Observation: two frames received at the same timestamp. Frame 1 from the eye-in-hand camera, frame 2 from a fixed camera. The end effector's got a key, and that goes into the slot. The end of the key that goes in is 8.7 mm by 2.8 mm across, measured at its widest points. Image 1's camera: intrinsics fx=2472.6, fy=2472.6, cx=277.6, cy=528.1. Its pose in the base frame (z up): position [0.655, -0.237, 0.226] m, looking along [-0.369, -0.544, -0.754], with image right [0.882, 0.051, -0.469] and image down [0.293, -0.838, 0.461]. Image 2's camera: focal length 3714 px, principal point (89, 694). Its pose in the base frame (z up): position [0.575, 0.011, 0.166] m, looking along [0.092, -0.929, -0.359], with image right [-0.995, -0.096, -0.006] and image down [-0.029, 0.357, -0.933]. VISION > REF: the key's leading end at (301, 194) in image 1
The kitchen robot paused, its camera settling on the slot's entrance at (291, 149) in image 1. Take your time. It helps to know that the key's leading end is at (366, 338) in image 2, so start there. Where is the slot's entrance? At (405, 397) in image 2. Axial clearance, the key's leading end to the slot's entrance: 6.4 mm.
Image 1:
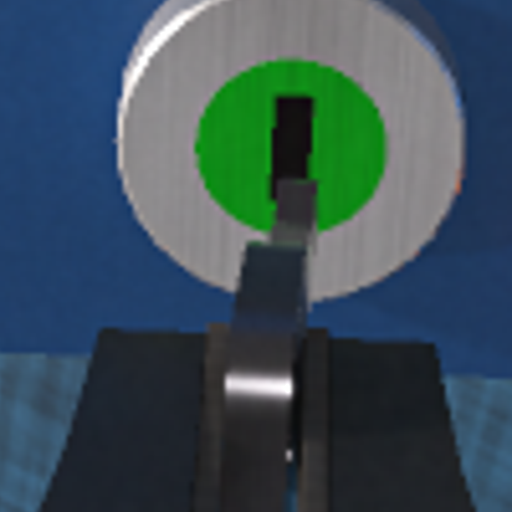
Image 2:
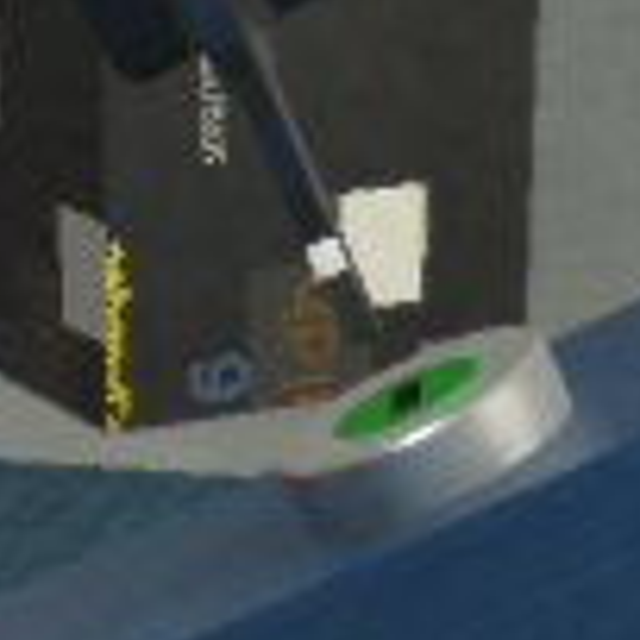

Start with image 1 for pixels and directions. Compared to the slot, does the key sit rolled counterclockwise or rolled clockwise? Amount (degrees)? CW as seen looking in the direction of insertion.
counterclockwise, 1°
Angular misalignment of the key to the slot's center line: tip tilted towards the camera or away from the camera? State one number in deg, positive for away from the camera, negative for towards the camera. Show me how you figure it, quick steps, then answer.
If it were straight, the key would be seen about 25° from end-on
It's seen about 22° from end-on
Its tail end leans 25 - 22 = 3° towards the camera, so its tip points away from the camera
So: 3
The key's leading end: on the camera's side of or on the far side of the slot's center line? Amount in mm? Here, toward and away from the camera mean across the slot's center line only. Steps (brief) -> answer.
Image 1: tip at (301, 194), slot at (291, 149)
Image 2: tip at (366, 338), slot at (405, 397)
Let g be the gap along the axis, d the offset away from image 1's camera, and s the offset to the right in image 1
s ≈ 0.9 mm
In image 1 it looks 3.3 mm out along the axis: 0.41 g + 0.91 d - 0.01 s = 3.3
In image 2 it looks 6.4 mm out along the axis: 0.97 g + 0.25 d + 0.03 s = 6.4
Solving: g = 6.4 mm, d = 0.8 mm
So: far side, 0.8 mm
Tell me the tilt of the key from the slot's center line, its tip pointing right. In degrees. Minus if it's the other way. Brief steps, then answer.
Tip at (301, 194)
30 mm back along its center line: (272, 372)
If it were straight, that would be at (298, 395)
The difference has a component of 26.4 px left
At about 15.63 px/mm, that's 26.4 / 15.63 = 1.7 mm
Its tail end leans asin(1.7 / 30) = 3° that way, so its tip points right
So: 3
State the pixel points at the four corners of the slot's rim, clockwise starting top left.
(274, 93), (314, 96), (308, 204), (268, 202)
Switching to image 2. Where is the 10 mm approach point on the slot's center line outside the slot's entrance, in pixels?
(357, 301)
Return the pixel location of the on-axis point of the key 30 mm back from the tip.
(235, 39)
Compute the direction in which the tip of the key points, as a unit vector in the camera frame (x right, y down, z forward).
[0.41, 0.85, 0.34]
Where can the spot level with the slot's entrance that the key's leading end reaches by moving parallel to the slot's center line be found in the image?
(397, 399)
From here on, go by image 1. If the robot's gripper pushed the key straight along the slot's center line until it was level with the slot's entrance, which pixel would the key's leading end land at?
(302, 158)
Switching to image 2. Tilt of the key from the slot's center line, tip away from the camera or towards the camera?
away
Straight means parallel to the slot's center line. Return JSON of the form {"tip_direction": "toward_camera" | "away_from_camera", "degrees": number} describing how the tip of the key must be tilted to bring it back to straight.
{"tip_direction": "toward_camera", "degrees": 3}
